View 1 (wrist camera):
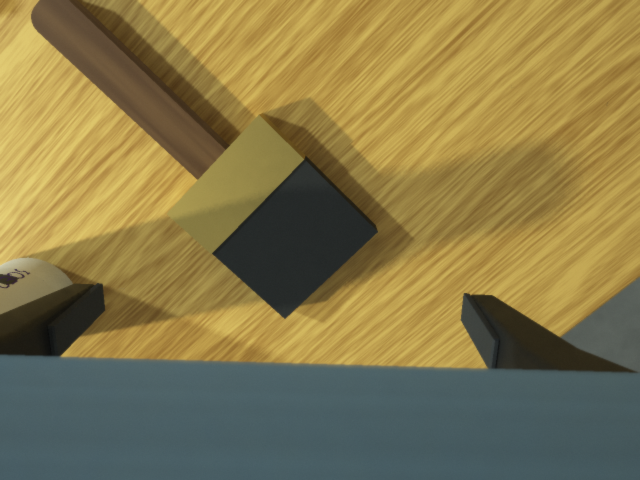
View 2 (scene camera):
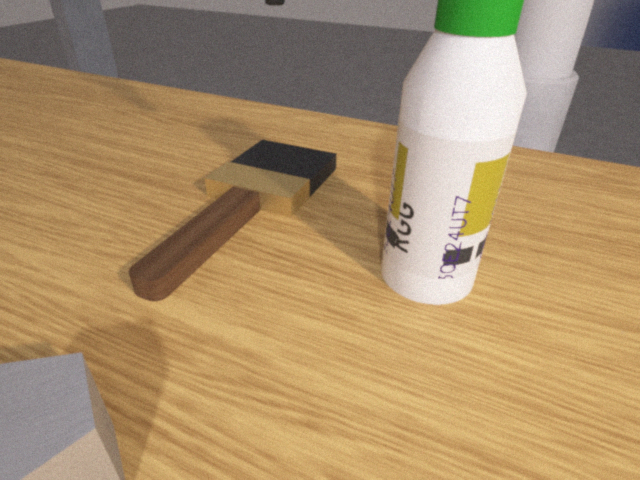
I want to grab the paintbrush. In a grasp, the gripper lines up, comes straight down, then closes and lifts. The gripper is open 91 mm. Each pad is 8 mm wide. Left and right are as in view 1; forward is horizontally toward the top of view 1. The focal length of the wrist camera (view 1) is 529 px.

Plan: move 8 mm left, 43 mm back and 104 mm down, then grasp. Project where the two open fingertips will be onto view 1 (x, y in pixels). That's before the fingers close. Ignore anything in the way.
[187, 296] and [382, 301]

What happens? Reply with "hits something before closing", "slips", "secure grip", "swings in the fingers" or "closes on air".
slips
